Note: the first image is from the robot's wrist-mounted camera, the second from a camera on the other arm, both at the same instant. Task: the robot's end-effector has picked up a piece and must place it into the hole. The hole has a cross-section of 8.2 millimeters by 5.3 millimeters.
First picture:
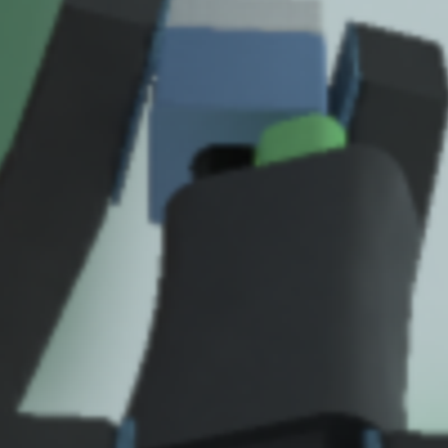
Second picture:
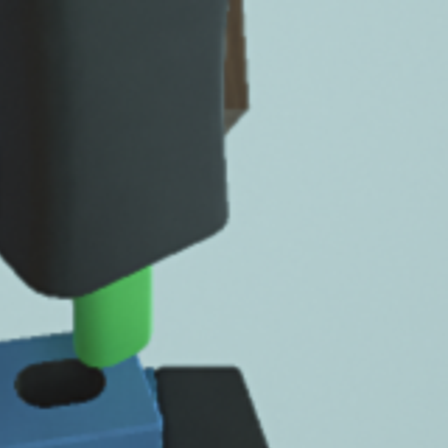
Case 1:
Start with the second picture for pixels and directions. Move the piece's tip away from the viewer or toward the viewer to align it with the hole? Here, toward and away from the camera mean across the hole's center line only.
Toward
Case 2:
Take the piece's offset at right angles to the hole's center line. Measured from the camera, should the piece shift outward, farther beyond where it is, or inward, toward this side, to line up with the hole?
Inward
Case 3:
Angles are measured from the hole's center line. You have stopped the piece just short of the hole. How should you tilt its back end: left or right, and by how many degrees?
Right, 3°
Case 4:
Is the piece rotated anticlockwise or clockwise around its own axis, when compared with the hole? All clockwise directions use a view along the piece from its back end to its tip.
Anticlockwise
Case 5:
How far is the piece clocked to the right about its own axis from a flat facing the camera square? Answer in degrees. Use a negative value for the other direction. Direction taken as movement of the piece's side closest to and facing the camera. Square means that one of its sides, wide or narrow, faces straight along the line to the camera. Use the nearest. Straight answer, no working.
34
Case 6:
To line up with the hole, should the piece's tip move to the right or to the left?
Left
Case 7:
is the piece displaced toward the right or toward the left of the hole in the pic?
toward the right
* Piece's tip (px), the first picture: (302, 141)
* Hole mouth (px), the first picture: (235, 170)
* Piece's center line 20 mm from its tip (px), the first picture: (286, 265)
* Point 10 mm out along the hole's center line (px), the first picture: (231, 231)
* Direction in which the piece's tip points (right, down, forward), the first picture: [0.08, -0.38, 0.92]
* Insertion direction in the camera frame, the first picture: [0.02, -0.40, 0.92]
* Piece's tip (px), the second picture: (113, 342)
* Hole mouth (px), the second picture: (60, 382)
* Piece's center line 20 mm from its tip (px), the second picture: (110, 173)
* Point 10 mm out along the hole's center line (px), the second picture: (63, 300)
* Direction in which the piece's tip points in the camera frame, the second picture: [0.03, 0.87, 0.50]
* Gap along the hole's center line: 0.4 mm
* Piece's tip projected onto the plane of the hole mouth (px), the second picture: (112, 345)
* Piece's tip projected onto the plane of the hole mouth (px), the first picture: (302, 139)
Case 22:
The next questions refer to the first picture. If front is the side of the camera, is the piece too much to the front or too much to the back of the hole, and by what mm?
Too much to the front, 3.5 mm.
